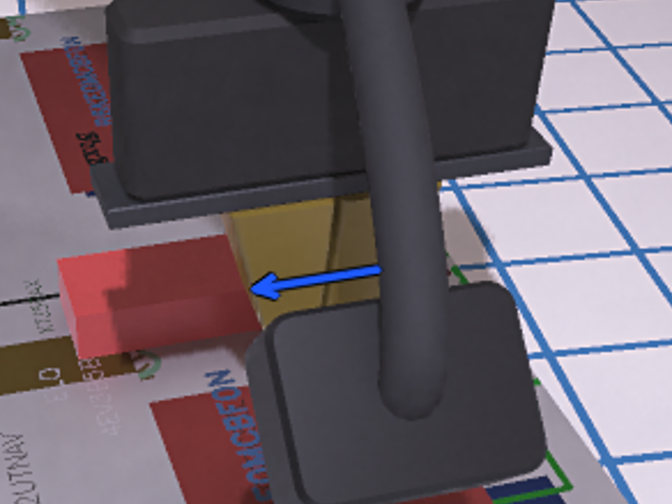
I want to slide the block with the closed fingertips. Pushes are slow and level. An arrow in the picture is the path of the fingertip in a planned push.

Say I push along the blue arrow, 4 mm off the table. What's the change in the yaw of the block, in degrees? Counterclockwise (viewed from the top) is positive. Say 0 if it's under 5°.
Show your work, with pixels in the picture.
The push goes from (377, 269) to (255, 289).
In the picture, it goes mostly left.
The center of mass is at (185, 290). Projected to the push's height, it's at (185, 300).
The push's line passes through the center of mass.
Pushing left, through the center of mass, slides it with almost no turn.
Answer: 0
